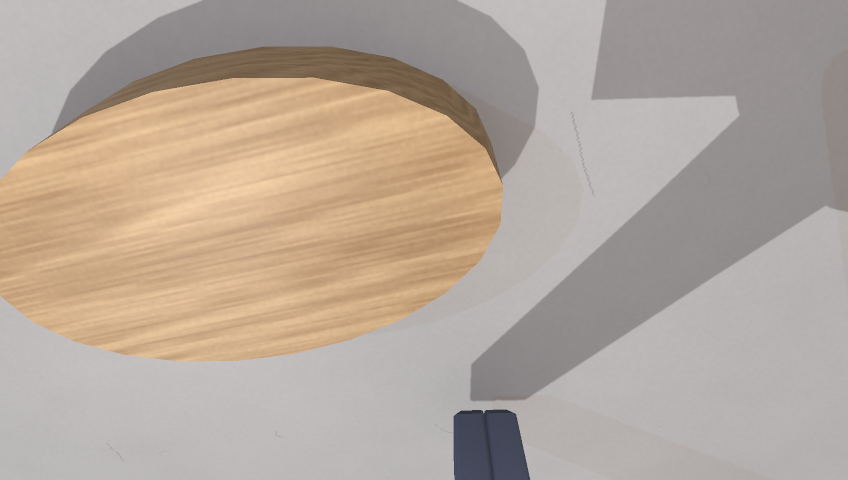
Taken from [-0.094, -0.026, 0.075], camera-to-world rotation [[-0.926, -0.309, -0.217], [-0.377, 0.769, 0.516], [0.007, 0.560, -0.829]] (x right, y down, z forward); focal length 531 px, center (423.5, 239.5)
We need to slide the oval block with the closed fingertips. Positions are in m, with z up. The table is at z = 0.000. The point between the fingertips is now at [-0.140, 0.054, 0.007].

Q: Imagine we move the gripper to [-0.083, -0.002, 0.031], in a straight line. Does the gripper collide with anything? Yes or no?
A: No

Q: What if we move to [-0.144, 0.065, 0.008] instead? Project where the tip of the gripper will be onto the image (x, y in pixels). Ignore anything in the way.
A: [480, 462]

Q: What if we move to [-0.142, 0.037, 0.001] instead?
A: [526, 351]
